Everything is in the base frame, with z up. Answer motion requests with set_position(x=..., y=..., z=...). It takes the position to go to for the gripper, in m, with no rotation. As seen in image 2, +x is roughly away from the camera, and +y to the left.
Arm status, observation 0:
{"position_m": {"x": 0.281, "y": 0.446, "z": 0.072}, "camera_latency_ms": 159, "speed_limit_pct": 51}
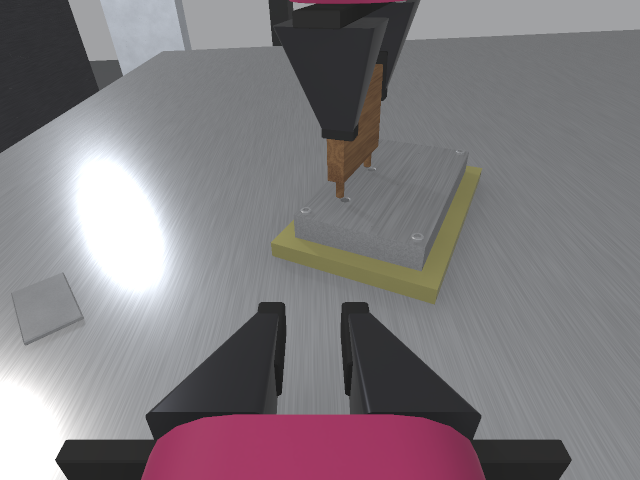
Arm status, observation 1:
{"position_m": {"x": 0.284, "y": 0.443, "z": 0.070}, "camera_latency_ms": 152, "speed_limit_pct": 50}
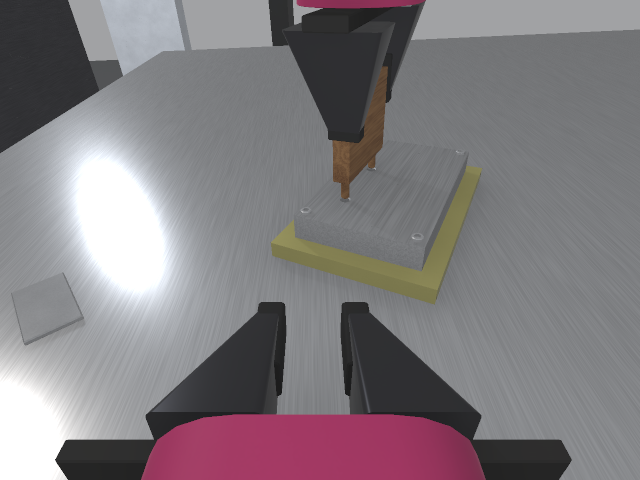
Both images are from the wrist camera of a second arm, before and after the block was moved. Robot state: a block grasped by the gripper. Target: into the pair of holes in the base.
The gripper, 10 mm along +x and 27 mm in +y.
set_position(x=0.294, y=0.470, z=0.070)
